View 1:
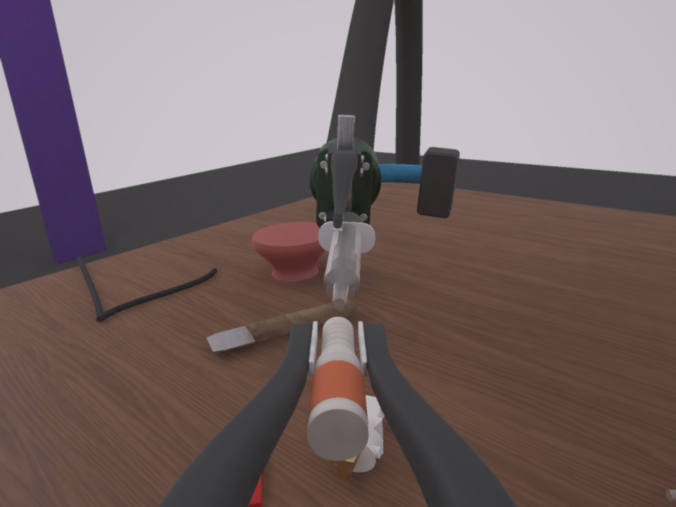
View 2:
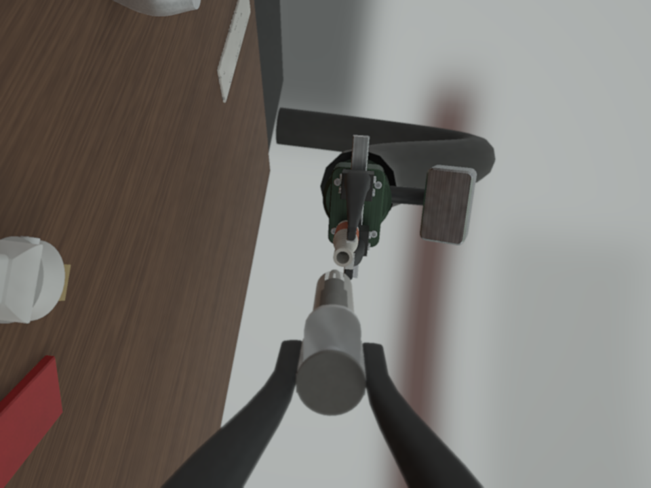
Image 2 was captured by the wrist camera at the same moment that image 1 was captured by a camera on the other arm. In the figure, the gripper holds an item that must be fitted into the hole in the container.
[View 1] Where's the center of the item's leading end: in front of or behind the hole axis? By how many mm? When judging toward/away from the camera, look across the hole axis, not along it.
Behind, 2.1 mm
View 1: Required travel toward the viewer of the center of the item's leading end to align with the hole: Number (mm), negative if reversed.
2.1
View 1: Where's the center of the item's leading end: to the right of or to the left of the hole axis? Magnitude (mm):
Right, 0.4 mm
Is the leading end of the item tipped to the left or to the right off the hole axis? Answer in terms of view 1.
Left
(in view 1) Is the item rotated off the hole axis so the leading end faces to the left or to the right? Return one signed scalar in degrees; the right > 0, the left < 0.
-3
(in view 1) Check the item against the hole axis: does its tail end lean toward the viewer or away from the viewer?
Toward
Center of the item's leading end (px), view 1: (339, 304)
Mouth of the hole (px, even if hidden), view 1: (338, 330)
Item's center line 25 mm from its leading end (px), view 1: (342, 276)
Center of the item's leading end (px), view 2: (334, 274)
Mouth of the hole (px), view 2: (342, 257)
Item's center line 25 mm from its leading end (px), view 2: (333, 294)
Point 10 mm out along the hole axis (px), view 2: (341, 264)
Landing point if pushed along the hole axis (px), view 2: (338, 256)
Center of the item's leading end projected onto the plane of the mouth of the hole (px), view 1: (339, 337)
